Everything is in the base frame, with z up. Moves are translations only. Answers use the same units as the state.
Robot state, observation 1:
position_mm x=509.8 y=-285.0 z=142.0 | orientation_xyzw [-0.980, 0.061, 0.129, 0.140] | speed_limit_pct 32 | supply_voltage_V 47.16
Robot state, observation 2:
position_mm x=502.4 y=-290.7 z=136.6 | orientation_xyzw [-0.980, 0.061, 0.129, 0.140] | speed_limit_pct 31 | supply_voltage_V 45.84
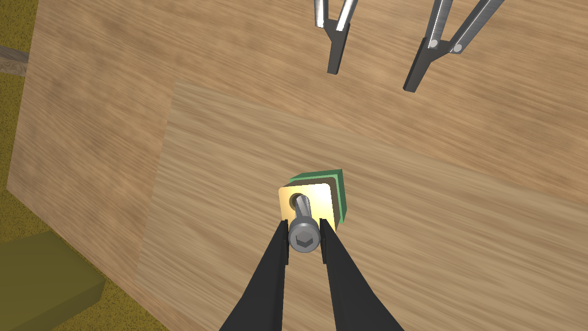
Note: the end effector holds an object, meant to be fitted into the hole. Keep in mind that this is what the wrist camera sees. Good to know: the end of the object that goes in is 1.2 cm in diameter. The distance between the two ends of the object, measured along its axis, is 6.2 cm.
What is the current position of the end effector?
x=502.4 y=-290.7 z=136.6

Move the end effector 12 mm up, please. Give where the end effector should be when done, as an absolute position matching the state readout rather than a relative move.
x=502.4 y=-290.7 z=148.6
